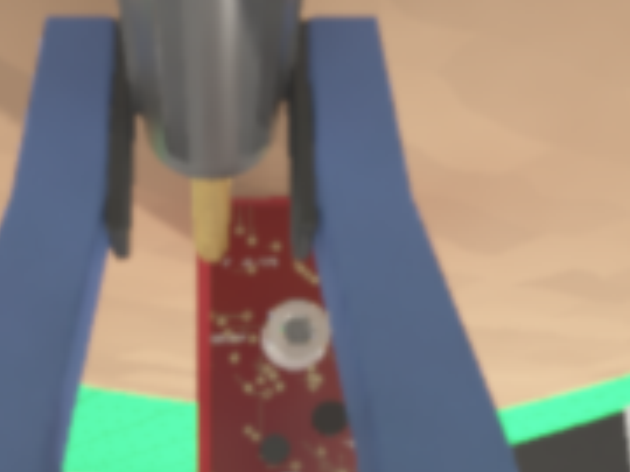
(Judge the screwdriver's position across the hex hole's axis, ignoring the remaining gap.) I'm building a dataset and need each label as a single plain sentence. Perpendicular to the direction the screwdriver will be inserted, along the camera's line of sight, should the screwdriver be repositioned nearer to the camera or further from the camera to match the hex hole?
It should be repositioned nearer to the camera.

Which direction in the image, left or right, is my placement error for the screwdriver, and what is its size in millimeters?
Left, 17.5 mm

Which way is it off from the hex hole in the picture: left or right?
Left

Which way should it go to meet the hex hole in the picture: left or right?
Right
